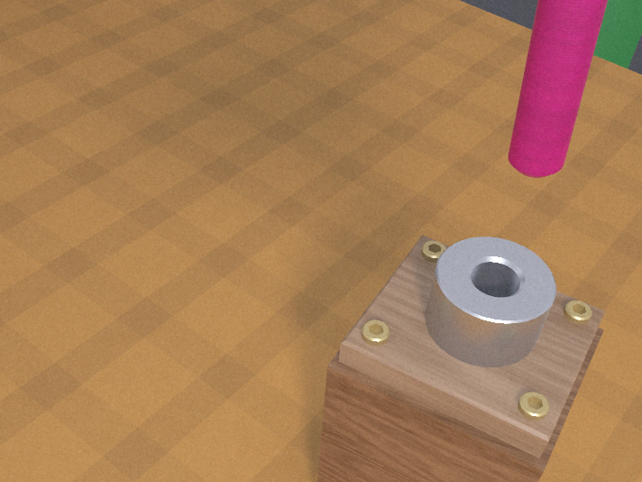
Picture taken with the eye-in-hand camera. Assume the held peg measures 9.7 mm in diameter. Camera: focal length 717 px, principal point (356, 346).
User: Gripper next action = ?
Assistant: Tilt the held peg's upper end 4° right, pivoting on its tip. Shift the held peg 2 mm away from the camera. Then guide it straight in.
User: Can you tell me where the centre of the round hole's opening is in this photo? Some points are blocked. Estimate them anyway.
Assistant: (496, 276)
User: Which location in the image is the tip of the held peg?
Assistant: (534, 165)
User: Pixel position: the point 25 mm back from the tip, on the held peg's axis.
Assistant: (566, 25)
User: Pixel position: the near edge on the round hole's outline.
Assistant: (490, 293)
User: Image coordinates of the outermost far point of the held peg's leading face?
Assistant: (537, 155)
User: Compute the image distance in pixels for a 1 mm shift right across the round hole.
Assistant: 4.9
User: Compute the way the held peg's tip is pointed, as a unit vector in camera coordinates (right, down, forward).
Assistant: [0.00, 0.64, 0.77]
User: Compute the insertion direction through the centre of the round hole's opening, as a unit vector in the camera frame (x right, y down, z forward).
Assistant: [-0.08, 0.64, 0.77]
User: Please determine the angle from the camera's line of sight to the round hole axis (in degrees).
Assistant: 48°
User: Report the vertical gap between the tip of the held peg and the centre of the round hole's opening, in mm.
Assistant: 29 mm
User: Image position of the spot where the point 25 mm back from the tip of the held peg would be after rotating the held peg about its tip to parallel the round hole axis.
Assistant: (580, 26)
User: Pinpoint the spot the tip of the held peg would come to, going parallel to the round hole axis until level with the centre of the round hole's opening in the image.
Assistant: (496, 282)
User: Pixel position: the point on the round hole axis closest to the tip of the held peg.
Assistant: (534, 160)
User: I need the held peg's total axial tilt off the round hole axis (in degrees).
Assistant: 5°
